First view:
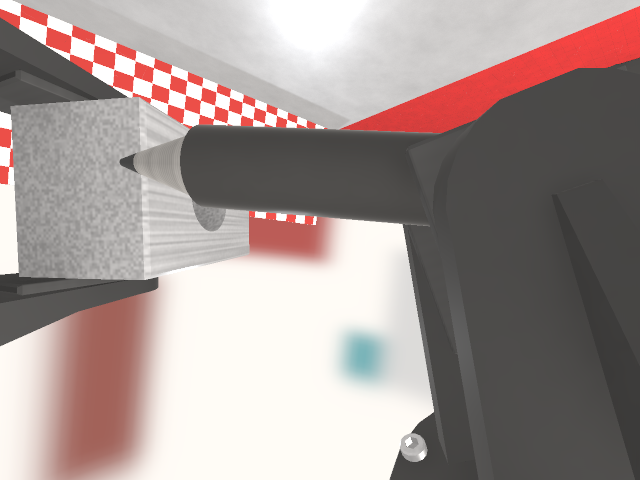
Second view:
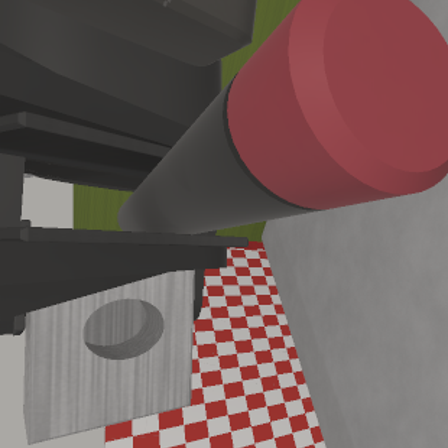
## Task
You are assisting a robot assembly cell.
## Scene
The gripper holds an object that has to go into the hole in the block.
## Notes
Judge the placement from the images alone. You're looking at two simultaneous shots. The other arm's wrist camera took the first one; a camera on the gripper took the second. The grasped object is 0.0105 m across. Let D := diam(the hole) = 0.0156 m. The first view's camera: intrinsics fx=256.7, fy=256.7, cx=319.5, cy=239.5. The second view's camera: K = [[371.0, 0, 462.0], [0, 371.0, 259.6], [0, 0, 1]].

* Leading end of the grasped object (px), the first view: (122, 162)
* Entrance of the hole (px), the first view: (211, 199)
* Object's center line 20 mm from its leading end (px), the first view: (259, 170)
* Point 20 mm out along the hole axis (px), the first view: (290, 198)
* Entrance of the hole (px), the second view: (126, 329)
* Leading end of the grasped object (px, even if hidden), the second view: (141, 222)
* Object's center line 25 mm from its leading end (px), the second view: (155, 215)
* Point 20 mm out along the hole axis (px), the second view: (145, 342)
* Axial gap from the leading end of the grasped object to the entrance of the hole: 3 mm
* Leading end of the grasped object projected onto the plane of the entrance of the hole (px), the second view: (139, 223)
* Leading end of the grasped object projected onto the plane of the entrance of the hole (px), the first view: (105, 163)
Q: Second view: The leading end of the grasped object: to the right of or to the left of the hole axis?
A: Right
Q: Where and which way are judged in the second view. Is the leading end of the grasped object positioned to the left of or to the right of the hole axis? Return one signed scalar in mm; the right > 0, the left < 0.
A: 4
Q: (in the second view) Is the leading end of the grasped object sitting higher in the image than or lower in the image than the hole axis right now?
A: Higher
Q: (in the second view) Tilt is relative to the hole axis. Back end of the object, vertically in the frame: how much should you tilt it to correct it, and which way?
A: 1.7°, down
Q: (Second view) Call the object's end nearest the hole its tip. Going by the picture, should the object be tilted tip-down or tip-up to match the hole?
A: tip-up
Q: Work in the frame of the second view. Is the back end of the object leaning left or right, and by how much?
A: Left, 5.3°
